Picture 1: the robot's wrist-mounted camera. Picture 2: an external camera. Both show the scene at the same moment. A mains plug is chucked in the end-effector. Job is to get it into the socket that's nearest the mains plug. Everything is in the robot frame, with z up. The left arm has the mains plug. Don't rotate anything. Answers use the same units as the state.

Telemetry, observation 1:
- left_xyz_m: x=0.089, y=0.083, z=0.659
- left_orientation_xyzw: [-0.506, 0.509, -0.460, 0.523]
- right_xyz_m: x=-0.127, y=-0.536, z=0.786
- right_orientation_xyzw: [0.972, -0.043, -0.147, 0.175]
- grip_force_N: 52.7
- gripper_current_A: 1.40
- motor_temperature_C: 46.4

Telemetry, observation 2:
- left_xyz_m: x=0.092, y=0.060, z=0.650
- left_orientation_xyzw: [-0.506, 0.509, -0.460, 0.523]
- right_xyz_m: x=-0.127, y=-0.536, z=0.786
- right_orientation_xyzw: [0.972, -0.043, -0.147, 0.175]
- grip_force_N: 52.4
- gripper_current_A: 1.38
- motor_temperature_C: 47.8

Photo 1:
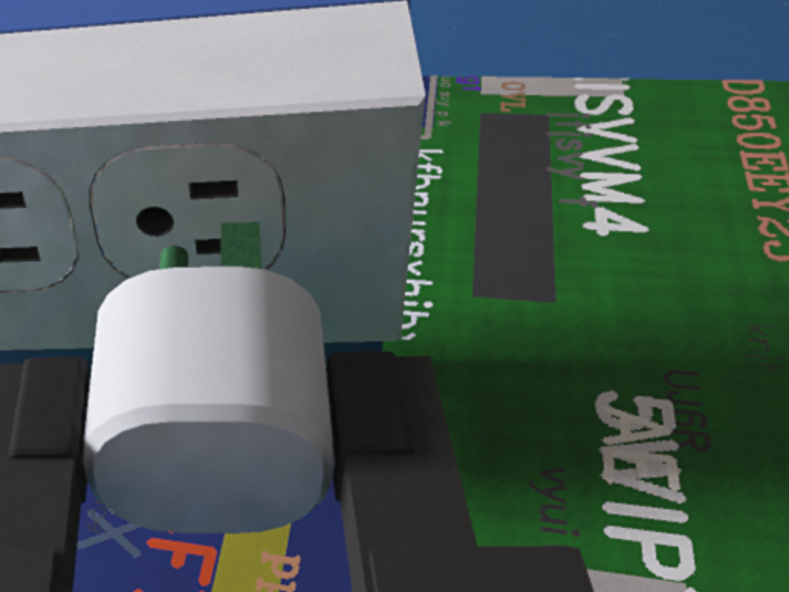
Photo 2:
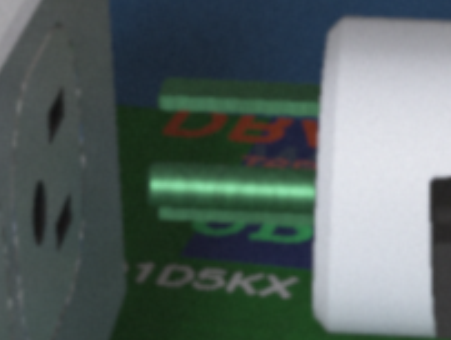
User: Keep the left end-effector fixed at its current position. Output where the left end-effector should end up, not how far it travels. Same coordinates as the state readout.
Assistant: x=0.092, y=0.060, z=0.650
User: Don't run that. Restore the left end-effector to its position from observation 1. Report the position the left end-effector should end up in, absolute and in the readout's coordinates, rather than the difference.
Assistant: x=0.089, y=0.083, z=0.659
